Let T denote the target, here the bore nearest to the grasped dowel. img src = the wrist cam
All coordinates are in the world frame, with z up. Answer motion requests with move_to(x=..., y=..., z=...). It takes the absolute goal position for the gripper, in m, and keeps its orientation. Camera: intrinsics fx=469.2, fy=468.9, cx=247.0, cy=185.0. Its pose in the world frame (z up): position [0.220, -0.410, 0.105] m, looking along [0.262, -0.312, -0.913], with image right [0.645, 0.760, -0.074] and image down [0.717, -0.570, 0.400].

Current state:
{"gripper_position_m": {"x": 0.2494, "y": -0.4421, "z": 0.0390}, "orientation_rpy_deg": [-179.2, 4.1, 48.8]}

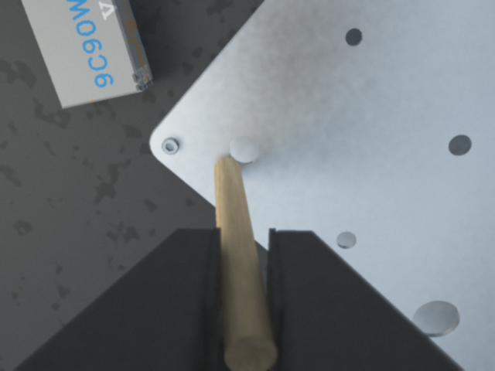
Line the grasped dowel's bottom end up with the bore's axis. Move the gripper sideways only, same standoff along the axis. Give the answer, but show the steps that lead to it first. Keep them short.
Now at {"x": 0.2494, "y": -0.4421, "z": 0.0390}
Move by {"x": -0.0011, "y": 0.0063, "z": 0.0000}
x: 0.2494 - 0.0011 = 0.2483
y: -0.4421 + 0.0063 = -0.4358
z: 0.0390 + 0.0000 = 0.0390
Answer: move_to(x=0.2483, y=-0.4358, z=0.0390)
